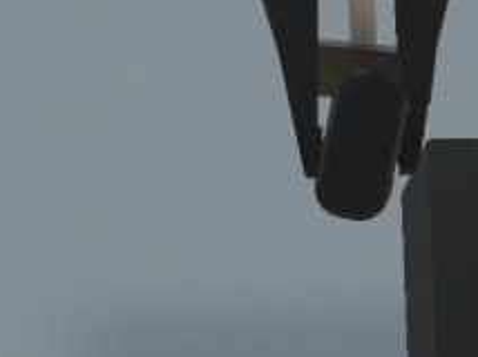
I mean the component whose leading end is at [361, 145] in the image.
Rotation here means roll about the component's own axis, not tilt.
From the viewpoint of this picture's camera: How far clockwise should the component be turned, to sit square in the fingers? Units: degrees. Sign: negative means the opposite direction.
-13
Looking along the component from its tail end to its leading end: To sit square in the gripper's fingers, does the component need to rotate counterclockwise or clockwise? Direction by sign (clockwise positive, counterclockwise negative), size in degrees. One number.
13
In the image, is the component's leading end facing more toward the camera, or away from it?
toward
